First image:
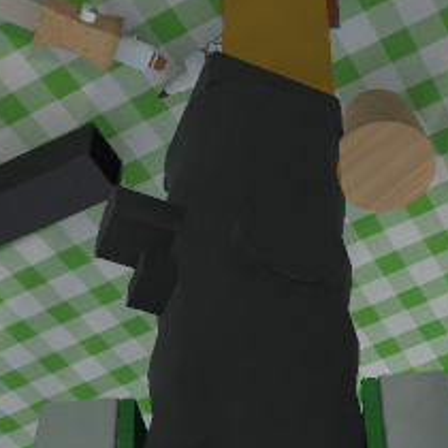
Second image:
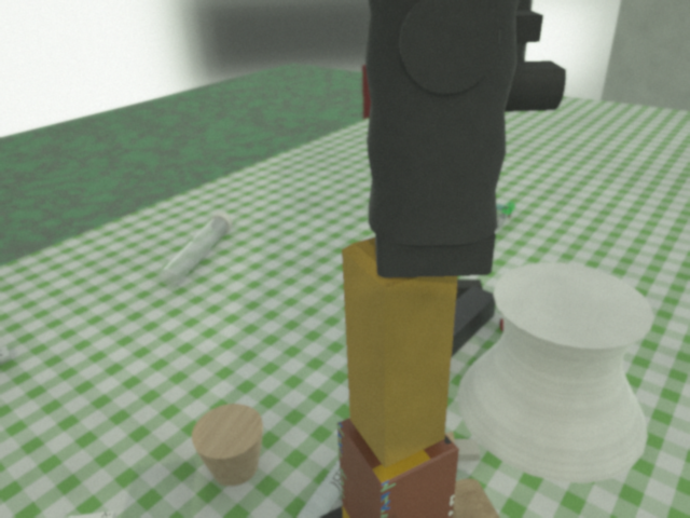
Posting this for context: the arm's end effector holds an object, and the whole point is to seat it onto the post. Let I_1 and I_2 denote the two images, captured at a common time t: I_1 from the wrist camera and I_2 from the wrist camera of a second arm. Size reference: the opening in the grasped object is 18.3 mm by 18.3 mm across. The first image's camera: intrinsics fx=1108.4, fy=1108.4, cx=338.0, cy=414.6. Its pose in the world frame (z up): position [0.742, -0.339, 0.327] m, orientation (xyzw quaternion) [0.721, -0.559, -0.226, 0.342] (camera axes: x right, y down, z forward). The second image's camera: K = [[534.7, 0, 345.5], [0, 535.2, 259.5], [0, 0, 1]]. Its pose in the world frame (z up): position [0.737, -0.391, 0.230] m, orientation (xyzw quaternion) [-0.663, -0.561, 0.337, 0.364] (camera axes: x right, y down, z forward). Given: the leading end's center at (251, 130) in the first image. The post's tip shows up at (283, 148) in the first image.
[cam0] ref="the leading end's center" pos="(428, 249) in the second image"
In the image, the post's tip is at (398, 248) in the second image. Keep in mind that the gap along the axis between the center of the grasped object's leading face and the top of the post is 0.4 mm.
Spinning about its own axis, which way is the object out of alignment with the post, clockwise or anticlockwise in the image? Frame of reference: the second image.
It's out clockwise.
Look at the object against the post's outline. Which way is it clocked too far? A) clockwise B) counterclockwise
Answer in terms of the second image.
A
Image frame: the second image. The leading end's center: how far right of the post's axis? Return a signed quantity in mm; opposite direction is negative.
6
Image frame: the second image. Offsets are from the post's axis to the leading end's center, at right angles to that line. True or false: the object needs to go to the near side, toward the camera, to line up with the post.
False
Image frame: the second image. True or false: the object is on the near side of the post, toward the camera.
True
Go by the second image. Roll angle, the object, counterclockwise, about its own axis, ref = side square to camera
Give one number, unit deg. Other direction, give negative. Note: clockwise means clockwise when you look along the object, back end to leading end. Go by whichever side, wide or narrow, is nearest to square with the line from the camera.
8
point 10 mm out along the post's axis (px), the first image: (285, 186)
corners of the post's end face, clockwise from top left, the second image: (353, 242), (407, 227), (445, 253), (387, 272)
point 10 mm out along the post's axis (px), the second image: (399, 205)
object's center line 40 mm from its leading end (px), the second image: (437, 45)
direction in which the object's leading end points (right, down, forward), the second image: [0.04, 0.86, 0.51]
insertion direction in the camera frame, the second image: [0.04, 0.86, 0.51]
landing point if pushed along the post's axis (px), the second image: (428, 250)
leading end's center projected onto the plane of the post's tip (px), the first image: (251, 128)
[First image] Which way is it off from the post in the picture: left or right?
Left
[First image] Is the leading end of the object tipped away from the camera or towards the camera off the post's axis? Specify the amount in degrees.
0°
